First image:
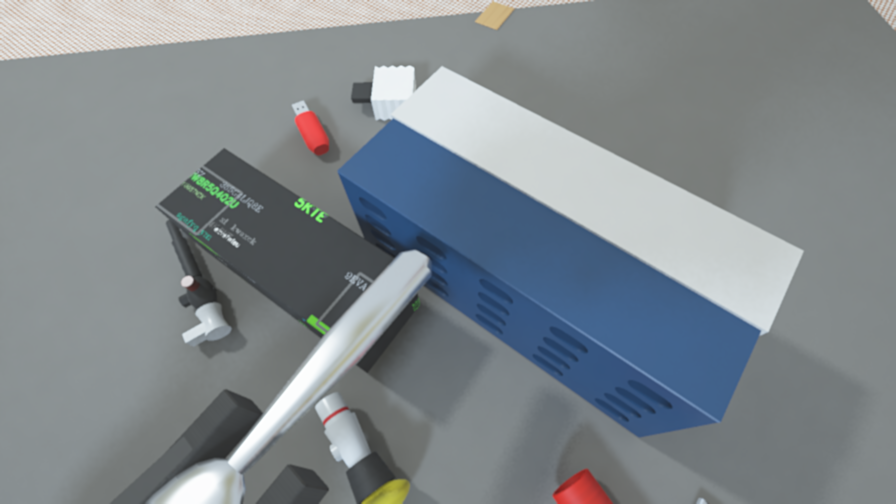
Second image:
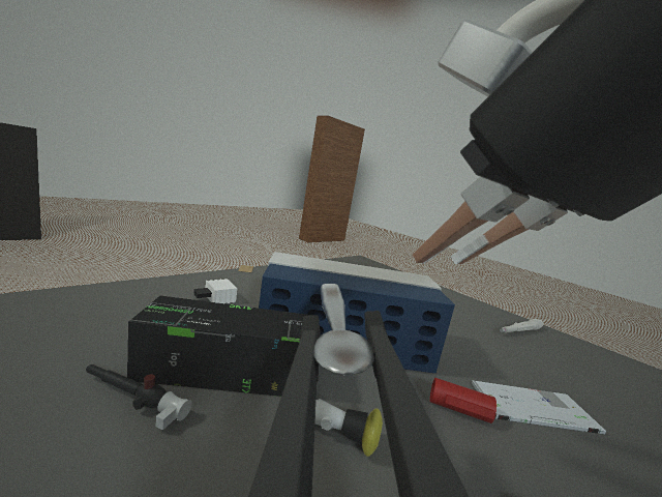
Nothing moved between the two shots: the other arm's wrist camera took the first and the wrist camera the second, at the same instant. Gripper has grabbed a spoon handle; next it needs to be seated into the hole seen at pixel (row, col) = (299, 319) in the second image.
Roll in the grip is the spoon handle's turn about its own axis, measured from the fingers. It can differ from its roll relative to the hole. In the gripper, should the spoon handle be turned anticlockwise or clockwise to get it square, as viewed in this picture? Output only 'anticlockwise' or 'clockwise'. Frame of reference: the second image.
anticlockwise

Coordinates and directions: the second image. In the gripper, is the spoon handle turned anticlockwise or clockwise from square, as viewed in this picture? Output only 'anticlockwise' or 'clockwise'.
clockwise

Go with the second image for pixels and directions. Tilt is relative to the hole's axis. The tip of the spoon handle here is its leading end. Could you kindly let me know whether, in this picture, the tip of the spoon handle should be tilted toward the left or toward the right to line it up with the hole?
The tip should be tilted toward the right.

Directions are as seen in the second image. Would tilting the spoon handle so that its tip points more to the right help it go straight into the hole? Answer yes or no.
yes

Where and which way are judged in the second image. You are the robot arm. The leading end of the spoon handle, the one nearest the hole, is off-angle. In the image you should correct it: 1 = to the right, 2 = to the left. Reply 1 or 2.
1

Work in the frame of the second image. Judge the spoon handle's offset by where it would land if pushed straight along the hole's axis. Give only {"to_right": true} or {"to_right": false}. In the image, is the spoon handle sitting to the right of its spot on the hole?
{"to_right": true}

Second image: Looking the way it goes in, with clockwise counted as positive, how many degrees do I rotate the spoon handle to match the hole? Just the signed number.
+9

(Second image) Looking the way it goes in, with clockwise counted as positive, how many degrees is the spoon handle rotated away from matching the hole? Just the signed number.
-9

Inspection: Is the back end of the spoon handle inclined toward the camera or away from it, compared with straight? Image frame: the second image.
The back end is inclined 5° toward the camera.

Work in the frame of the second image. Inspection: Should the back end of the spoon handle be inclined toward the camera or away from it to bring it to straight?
The back end should be inclined 5° away from the camera.

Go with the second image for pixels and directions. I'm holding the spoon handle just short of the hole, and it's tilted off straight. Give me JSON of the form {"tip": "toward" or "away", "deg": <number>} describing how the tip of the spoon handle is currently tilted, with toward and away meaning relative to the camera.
{"tip": "away", "deg": 5}

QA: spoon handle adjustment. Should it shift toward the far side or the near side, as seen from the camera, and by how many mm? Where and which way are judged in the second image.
Far side, 14.8 mm

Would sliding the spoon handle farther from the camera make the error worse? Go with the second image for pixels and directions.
No
